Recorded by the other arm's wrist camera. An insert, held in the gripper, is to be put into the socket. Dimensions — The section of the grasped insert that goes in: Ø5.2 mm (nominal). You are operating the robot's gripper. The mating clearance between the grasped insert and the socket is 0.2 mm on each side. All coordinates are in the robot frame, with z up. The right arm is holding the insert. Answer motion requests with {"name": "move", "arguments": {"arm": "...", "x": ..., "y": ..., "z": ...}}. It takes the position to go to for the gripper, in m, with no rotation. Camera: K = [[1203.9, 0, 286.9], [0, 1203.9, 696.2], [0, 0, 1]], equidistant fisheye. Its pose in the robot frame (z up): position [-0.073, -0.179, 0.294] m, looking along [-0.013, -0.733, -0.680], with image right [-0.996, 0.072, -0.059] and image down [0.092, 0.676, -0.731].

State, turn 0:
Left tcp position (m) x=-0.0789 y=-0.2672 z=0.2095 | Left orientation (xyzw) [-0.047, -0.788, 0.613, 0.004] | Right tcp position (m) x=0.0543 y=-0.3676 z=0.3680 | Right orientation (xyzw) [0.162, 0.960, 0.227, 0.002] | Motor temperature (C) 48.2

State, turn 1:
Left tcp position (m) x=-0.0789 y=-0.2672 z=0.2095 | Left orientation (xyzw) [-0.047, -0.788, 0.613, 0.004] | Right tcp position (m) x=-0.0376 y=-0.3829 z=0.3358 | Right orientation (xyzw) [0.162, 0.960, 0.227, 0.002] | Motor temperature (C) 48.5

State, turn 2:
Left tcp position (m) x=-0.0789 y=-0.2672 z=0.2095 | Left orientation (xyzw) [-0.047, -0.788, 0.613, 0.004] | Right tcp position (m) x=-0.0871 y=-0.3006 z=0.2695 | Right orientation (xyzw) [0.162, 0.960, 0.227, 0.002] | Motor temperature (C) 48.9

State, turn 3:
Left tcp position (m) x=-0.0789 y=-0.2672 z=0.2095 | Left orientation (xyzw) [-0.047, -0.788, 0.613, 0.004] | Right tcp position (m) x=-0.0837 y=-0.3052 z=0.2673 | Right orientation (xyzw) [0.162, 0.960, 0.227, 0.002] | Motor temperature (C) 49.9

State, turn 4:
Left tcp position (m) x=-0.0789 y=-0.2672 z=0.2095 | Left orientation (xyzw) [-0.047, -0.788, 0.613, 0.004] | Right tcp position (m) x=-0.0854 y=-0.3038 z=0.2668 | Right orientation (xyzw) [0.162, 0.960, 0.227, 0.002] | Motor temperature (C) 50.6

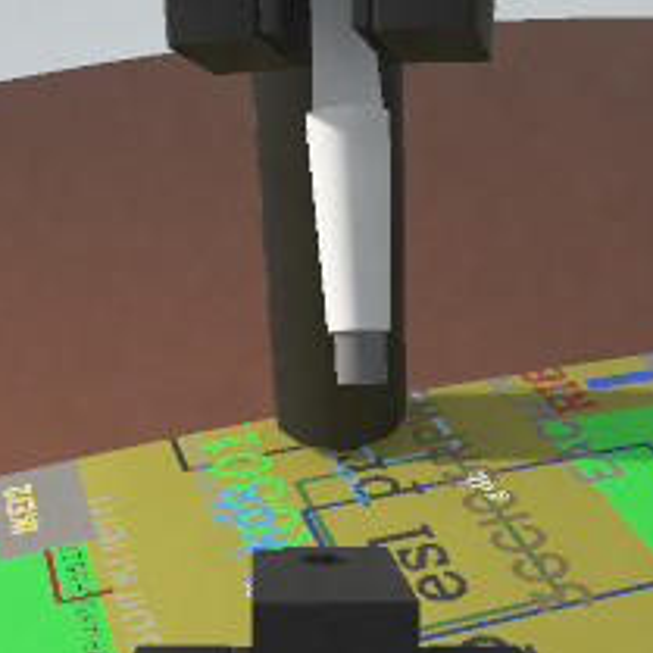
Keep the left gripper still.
{"name": "move", "arguments": {"arm": "left", "x": -0.0789, "y": -0.2672, "z": 0.2095}}
